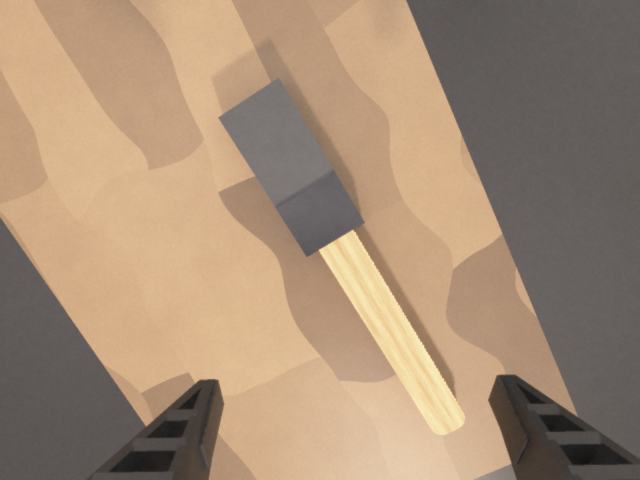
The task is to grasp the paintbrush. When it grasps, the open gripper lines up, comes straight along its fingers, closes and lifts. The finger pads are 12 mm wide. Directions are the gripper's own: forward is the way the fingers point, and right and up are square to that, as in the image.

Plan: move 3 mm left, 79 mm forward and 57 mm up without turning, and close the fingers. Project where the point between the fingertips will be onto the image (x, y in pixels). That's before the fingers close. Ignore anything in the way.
[337, 117]

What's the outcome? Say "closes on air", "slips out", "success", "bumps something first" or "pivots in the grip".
closes on air

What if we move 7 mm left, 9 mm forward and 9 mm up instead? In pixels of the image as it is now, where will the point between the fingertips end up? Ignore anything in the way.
[331, 345]

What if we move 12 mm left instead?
[314, 390]

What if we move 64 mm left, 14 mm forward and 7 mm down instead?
[158, 369]
